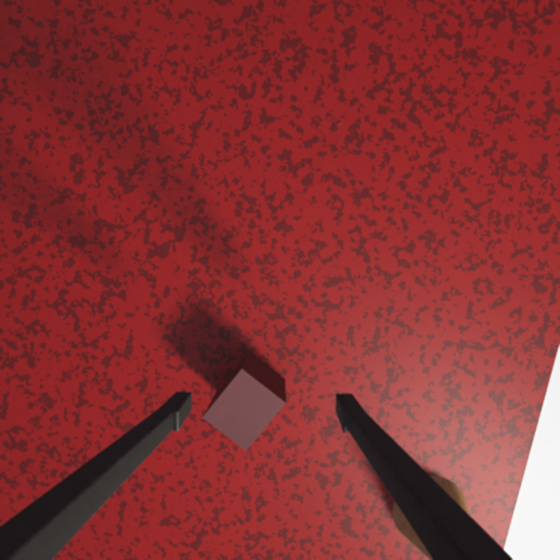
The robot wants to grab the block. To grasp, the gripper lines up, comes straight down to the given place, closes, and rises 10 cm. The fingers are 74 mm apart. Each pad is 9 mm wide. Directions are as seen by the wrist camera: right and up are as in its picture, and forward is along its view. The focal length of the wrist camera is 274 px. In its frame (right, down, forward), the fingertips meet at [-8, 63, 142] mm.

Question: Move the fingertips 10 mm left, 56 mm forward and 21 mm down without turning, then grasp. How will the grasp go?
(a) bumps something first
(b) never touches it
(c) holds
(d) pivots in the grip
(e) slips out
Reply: c
